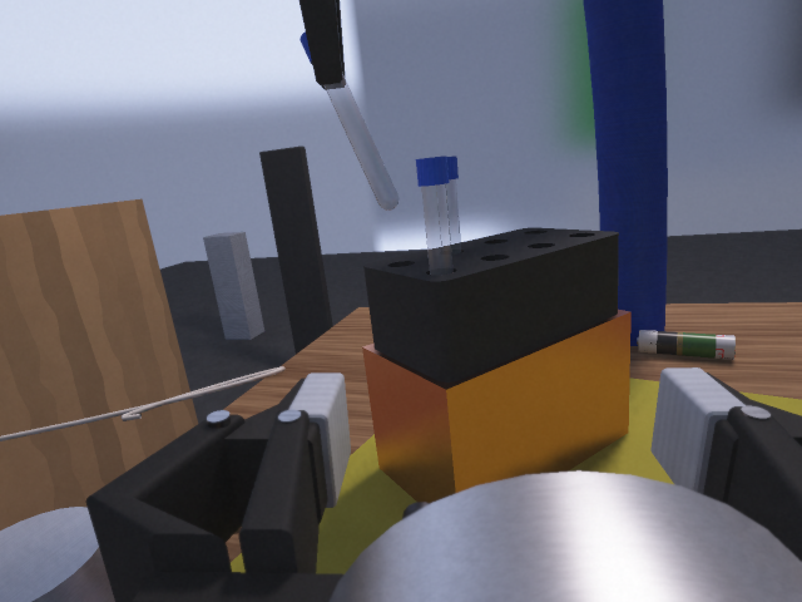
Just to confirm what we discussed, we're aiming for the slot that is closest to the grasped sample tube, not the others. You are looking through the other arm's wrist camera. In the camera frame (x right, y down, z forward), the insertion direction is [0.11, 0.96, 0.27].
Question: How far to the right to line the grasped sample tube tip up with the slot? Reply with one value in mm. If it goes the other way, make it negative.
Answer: 1.1
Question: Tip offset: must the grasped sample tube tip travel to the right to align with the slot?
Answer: yes
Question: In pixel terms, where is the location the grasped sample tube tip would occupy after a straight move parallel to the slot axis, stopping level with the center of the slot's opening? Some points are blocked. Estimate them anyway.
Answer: (398,264)
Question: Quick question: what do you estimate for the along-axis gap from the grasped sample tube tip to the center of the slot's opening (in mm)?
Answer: 27.3 mm
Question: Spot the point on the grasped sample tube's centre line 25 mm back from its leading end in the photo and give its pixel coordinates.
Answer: (370,160)
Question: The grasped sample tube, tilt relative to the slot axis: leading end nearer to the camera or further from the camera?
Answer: nearer
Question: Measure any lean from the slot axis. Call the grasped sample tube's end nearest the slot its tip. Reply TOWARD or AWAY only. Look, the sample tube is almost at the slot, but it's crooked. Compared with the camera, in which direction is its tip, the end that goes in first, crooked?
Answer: TOWARD
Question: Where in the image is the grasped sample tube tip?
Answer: (392,209)
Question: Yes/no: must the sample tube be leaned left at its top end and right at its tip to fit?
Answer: no
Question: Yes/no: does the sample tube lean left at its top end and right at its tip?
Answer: yes
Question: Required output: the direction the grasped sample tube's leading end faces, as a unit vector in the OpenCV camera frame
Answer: [0.42, 0.90, 0.12]
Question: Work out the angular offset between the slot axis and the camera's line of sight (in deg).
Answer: 78.9°
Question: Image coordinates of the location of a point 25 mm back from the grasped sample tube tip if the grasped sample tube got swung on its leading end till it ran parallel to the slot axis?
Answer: (386,155)
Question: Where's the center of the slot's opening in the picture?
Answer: (401,264)
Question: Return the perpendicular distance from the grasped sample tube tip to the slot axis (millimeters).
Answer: 1.1 mm
